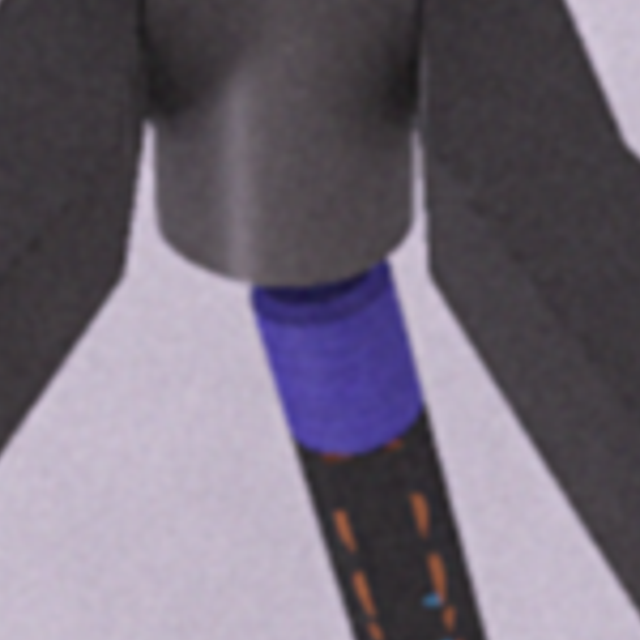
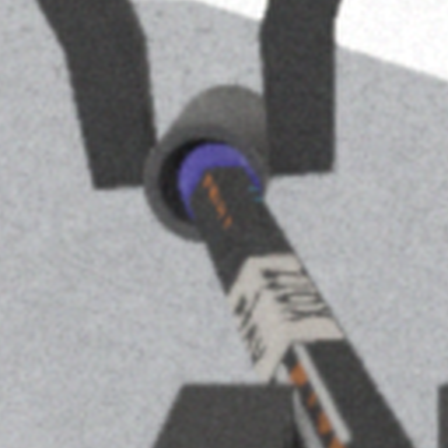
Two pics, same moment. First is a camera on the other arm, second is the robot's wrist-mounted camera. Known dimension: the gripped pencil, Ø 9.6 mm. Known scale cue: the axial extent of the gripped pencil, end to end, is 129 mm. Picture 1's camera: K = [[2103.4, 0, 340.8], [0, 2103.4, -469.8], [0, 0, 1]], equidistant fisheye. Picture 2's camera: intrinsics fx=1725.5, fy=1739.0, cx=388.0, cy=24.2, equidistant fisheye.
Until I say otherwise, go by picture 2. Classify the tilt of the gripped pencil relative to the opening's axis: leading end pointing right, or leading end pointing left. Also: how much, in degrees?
left, 12 deg
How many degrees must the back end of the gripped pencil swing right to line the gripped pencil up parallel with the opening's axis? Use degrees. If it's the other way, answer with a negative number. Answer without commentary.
-12
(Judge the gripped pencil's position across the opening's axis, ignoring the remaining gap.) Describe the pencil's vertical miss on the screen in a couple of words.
Too far up
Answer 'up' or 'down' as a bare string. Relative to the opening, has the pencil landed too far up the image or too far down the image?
up
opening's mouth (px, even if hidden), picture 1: [285, 216]
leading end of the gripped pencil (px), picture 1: [316, 270]
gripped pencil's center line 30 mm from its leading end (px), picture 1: [406, 589]
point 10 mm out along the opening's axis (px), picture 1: [287, 339]
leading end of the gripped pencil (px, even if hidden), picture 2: [214, 178]
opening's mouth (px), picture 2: [203, 183]
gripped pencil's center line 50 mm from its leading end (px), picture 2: [261, 272]
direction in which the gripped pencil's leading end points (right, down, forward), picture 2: [-0.20, -0.11, 0.97]
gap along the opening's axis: 3.4 mm
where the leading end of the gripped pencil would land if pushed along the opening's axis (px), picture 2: [217, 173]
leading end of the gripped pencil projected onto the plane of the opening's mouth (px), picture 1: [316, 227]
